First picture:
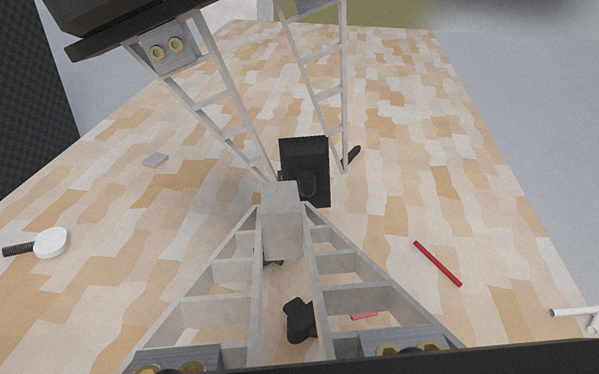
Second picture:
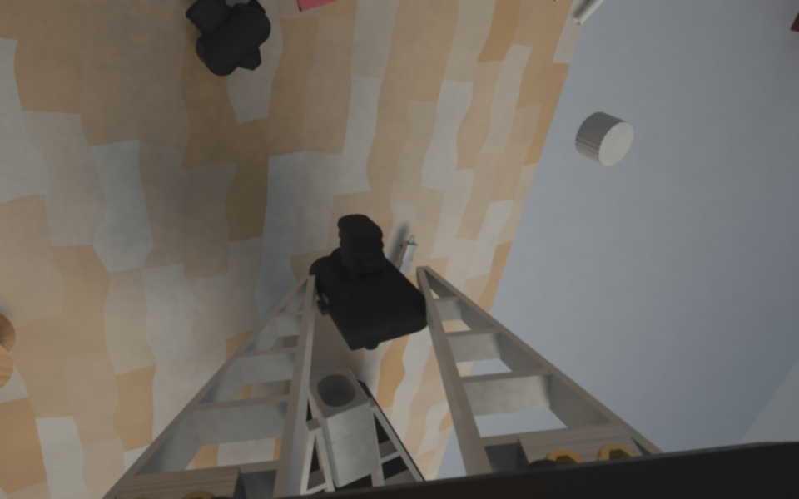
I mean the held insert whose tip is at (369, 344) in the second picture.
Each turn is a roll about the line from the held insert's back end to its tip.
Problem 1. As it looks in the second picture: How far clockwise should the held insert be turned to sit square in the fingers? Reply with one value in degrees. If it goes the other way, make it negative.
+18

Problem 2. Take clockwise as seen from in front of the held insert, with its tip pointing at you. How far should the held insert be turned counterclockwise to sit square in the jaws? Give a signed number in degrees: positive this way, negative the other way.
+18

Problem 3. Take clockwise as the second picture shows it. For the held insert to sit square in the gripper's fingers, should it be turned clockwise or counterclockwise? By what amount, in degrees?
Clockwise, 18 degrees
